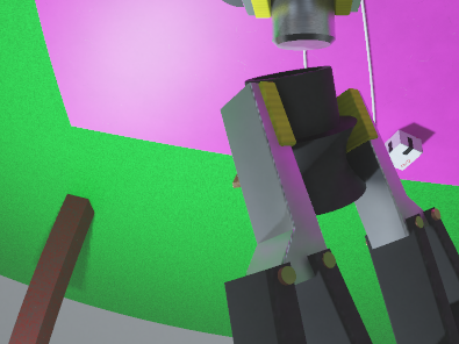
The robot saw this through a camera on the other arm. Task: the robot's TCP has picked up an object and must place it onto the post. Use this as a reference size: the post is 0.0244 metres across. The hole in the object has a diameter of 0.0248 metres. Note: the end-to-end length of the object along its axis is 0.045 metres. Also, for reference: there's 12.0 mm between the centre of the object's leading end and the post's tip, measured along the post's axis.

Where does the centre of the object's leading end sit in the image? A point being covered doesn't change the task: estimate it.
(287, 73)
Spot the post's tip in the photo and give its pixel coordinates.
(303, 45)
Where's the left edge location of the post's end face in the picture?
(277, 46)
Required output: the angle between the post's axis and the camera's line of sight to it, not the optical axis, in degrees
79 degrees
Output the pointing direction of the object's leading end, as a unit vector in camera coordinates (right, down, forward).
[-0.17, -0.98, -0.13]
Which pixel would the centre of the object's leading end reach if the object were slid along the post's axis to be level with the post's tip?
(287, 39)
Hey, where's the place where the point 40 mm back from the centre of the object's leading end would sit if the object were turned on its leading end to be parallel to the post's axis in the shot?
(290, 188)
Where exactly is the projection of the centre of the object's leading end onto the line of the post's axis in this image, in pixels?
(304, 76)
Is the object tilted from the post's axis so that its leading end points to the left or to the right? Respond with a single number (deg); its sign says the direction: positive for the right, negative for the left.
-8
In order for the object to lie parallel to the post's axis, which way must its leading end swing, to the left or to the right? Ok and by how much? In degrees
Right, 8 degrees
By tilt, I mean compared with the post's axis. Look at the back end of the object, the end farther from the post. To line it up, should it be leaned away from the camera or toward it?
Toward it
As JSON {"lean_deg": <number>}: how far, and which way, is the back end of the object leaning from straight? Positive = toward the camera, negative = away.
{"lean_deg": -11}
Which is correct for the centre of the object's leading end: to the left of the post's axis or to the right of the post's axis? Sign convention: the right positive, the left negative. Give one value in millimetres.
-6
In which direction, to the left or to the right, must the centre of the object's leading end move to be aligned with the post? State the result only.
Right
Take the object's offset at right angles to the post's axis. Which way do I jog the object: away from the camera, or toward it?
away
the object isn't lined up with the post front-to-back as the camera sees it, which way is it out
forward, toward the camera
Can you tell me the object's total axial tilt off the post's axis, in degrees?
14 degrees
